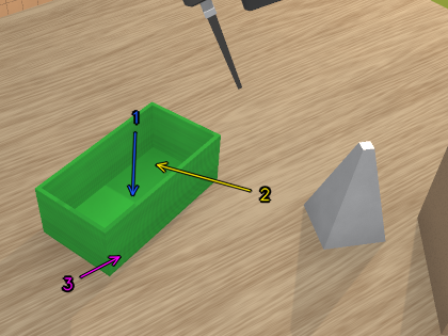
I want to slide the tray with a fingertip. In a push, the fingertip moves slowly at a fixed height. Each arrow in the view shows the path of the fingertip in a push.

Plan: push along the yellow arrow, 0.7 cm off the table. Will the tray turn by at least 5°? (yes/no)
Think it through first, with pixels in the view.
The push goes from (250, 190) to (157, 164).
In the view, it goes mostly left.
The center of mass is at (132, 188). Projected to the push's height, it's at (132, 199).
The push's line passes above the center of mass.
Pushing left, above the center of mass, turns it counterclockwise.
Answer: yes
